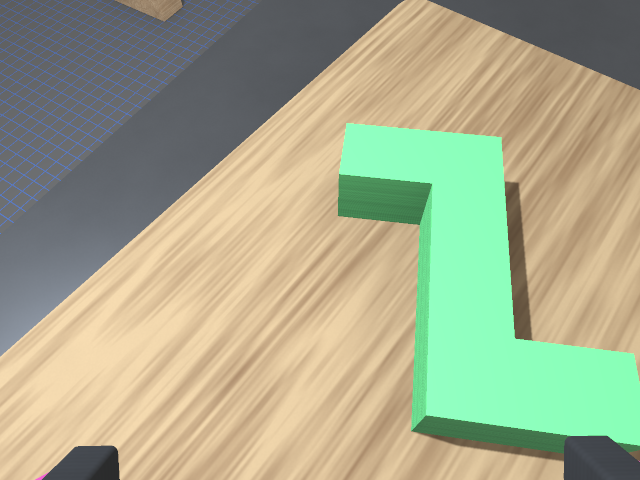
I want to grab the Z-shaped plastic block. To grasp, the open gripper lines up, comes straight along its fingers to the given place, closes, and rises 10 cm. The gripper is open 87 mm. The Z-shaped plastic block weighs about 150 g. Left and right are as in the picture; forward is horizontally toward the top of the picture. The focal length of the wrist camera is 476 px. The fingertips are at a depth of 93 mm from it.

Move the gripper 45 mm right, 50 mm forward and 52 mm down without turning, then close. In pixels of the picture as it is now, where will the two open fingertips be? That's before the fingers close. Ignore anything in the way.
(340, 319) and (594, 313)

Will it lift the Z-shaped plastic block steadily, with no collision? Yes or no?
Yes

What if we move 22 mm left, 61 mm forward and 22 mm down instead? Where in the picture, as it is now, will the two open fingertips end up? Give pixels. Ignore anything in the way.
(116, 252) and (405, 246)

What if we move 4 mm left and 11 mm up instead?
(74, 462) and (567, 452)
